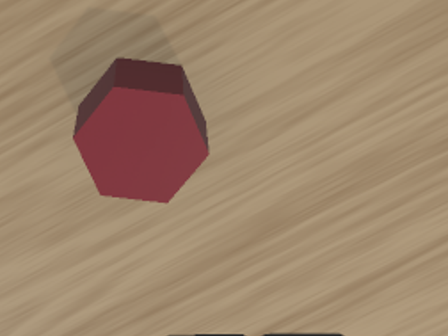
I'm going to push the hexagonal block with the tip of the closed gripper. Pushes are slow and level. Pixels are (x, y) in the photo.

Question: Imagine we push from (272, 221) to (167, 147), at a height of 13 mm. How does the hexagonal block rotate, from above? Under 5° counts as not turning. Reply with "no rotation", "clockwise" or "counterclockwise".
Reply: no rotation
